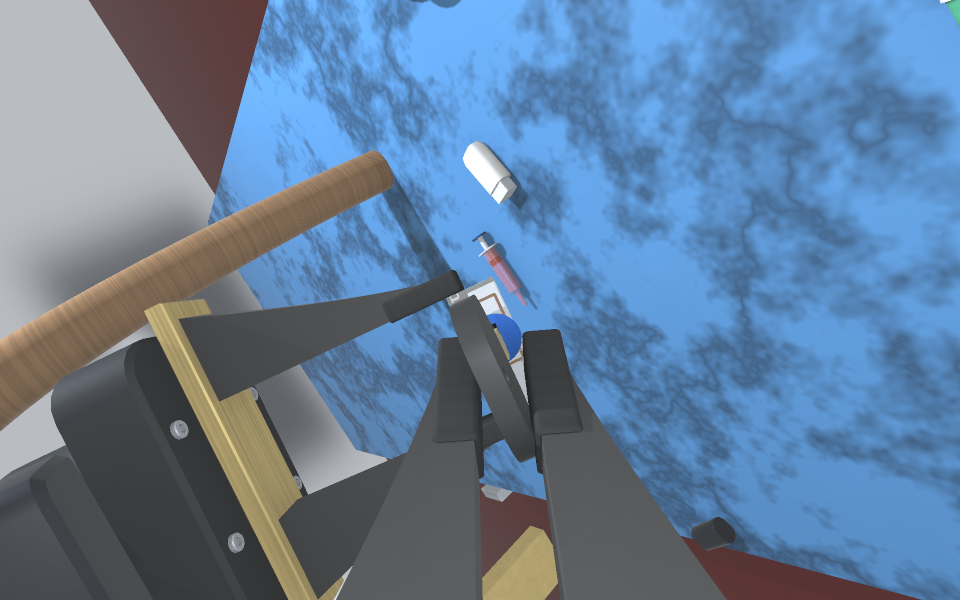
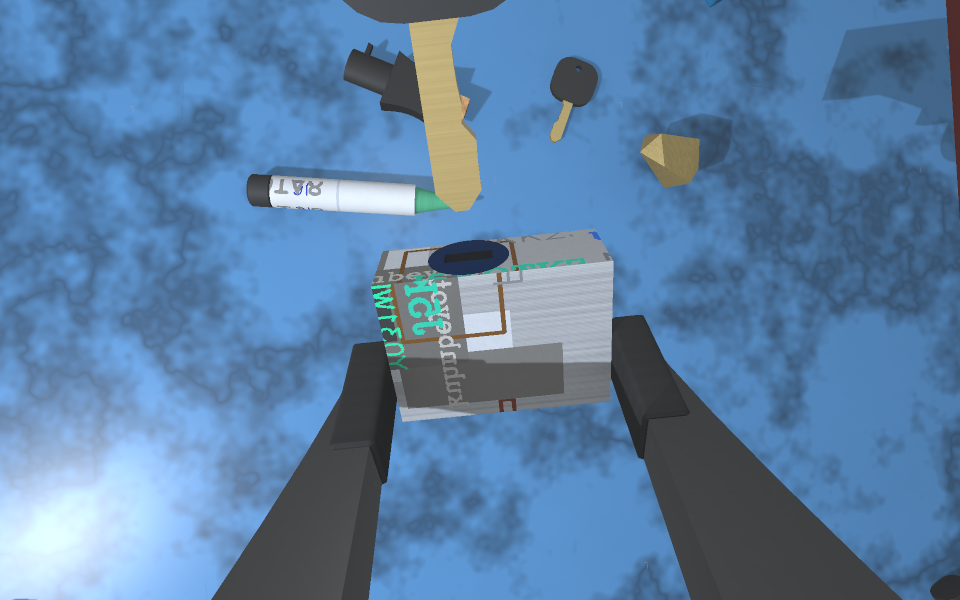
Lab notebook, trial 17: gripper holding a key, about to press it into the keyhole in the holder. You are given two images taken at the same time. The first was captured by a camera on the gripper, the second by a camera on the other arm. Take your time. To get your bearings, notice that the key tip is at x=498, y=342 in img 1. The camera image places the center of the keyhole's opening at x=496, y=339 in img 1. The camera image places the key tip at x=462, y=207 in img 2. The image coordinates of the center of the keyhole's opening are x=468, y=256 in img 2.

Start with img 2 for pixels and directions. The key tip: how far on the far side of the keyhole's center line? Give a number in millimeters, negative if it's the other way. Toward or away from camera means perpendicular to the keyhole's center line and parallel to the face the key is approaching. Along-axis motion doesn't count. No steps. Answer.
0.0
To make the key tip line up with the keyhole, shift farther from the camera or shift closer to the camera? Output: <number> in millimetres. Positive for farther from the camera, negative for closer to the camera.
0.0
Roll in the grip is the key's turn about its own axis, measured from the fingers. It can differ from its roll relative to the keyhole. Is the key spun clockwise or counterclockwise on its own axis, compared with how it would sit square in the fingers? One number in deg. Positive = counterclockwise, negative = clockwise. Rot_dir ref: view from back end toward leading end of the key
20
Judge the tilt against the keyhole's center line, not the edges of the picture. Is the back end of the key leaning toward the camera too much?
Yes
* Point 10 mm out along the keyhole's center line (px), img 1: x=498, y=343
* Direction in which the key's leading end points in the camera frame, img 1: [0.03, -0.07, 1.00]
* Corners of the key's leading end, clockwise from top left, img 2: x=455, y=204, x=469, y=202, x=469, y=210, x=455, y=211
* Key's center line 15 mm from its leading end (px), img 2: x=449, y=107
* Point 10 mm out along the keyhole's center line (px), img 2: x=461, y=197
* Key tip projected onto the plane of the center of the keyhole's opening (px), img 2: x=468, y=256
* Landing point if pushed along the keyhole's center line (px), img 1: x=495, y=339
